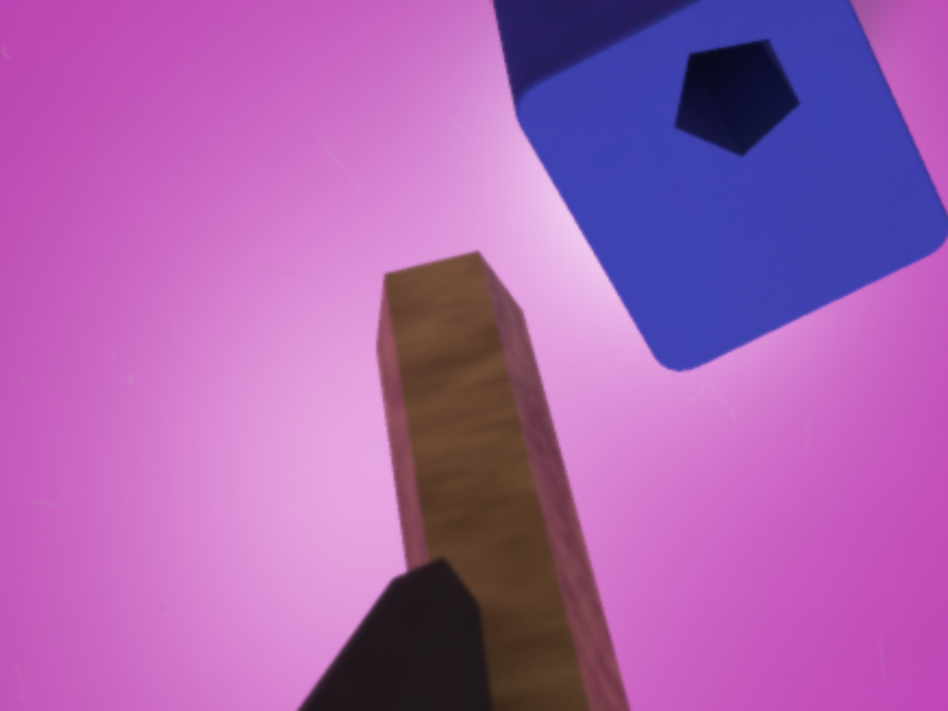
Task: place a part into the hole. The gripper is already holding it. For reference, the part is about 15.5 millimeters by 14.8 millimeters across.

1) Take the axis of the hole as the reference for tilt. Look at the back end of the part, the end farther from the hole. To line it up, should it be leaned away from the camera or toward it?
Toward it
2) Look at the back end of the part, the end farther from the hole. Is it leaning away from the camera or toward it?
Away
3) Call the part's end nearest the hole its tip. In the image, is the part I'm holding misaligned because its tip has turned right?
No
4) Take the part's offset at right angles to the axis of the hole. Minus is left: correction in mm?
38.6 mm
